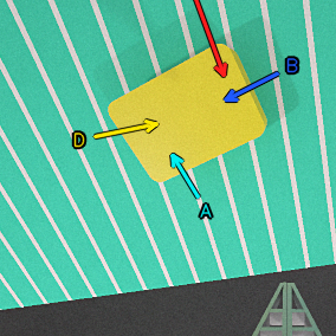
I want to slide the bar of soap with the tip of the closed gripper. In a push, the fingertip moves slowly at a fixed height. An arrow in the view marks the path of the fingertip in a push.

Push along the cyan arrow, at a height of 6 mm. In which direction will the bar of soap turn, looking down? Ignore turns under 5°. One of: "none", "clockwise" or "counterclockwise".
clockwise
